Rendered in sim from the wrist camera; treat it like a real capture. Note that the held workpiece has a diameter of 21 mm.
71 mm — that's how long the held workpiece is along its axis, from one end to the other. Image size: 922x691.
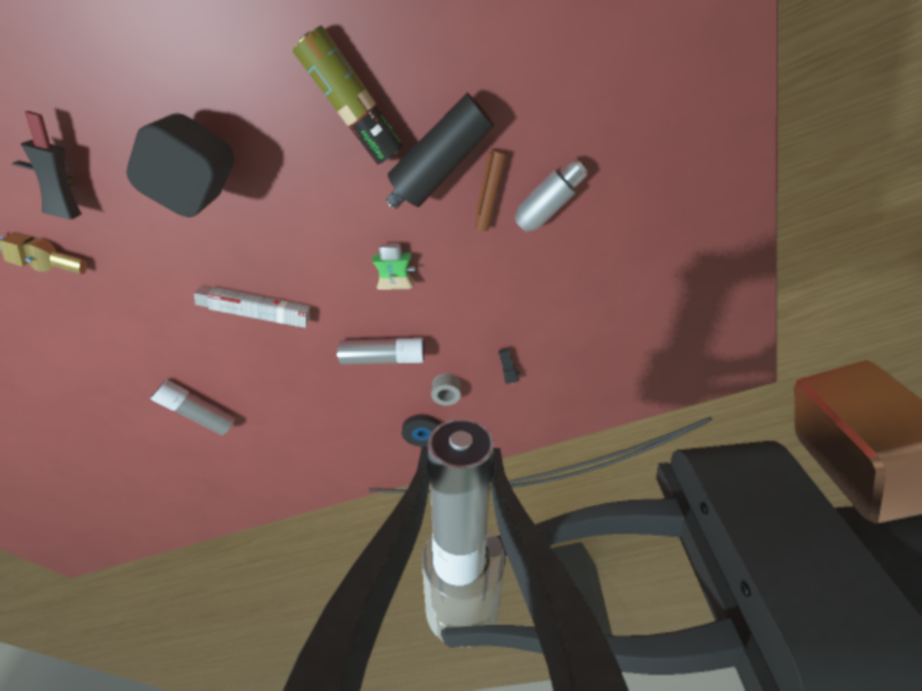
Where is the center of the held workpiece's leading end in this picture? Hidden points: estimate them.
(459, 559)

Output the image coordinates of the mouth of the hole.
(463, 556)

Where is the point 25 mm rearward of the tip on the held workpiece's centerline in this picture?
(459, 524)

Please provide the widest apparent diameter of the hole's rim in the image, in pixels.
53

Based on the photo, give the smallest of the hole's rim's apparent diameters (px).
51

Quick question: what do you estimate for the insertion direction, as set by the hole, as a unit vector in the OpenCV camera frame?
[-0.02, 0.82, 0.57]

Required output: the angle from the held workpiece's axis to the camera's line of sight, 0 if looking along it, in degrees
29

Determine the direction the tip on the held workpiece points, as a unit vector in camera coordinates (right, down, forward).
[-0.02, 0.82, 0.57]

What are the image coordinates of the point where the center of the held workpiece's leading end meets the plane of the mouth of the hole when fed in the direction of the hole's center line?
(459, 560)

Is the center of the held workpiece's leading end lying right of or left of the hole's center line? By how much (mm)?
1.9 mm left

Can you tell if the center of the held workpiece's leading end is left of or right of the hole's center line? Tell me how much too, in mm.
1.9 mm left

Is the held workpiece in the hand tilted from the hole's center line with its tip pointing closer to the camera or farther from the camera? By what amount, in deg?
0°
